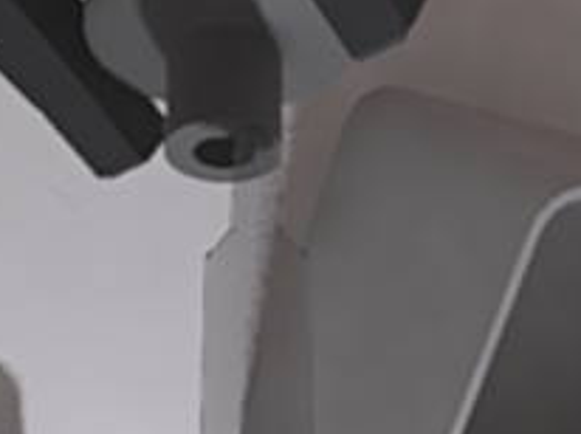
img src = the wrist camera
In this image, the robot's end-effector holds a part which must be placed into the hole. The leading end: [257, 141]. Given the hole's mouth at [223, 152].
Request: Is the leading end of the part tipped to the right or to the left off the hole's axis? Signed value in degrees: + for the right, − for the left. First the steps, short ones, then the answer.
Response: Leading end at [257, 141]
20 mm back along its center line: [256, 332]
If it were straight, that would be at [256, 332]
The difference has a component of 0.0 px to the left
At about 11.17 px/mm, that's 0.0 / 11.17 = 0.0 mm
Its back end leans asin(0.0 / 20) = 0° that way
Answer: 0
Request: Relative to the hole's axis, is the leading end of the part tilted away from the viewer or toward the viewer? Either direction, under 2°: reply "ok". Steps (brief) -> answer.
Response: If it were straight, the part would be seen about 58° from end-on
It's seen about 58° from end-on
Its back end leans 58 - 58 = 0°
Answer: ok
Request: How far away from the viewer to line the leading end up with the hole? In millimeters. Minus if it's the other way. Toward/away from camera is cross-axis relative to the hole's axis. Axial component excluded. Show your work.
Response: Leading end at [257, 141], hole at [223, 152]
Gap along the axis ≈ 0.2 mm
Pushed straight in, it lands at [257, 139]
Its miss has a component of 13.4 px toward the viewer
Scale that way ≈ 5.45 px/mm
Offset = 13.4 / 5.45 = 2.5 mm
Answer: 2.5
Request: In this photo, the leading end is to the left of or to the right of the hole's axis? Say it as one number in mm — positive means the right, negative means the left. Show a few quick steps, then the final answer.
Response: Leading end at [257, 141], hole at [223, 152]
Gap along the axis ≈ 0.2 mm
Pushed straight in, it lands at [257, 139]
Its miss has a component of 33.6 px to the right
Scale that way ≈ 10.3 px/mm
Offset = 33.6 / 10.3 = 3.3 mm
Answer: 3.3
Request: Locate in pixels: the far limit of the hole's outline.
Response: [223, 169]
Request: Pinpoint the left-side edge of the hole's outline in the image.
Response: [192, 152]
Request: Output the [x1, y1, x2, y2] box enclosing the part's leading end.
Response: [235, 129, 279, 152]
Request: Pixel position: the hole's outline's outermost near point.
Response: [223, 136]
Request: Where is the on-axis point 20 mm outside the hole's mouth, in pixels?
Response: [220, 340]
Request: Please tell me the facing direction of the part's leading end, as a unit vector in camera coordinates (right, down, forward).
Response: [0.00, -0.91, 0.42]
